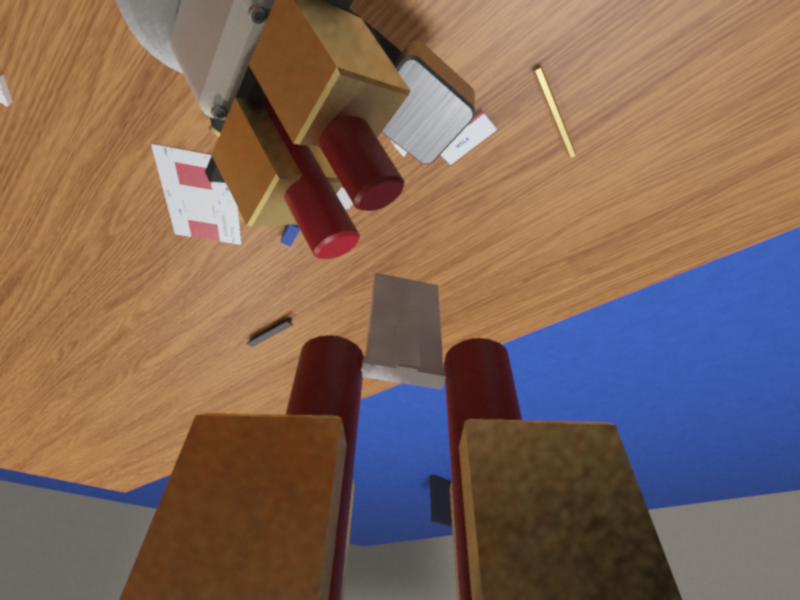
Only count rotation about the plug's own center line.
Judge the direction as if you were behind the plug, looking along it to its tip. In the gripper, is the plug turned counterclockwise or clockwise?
Clockwise

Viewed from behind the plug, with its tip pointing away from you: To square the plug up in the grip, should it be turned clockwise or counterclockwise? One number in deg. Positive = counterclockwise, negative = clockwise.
13.9

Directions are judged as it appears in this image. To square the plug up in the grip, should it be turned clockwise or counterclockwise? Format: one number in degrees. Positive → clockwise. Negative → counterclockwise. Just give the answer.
-13.9

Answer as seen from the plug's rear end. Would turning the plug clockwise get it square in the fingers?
No
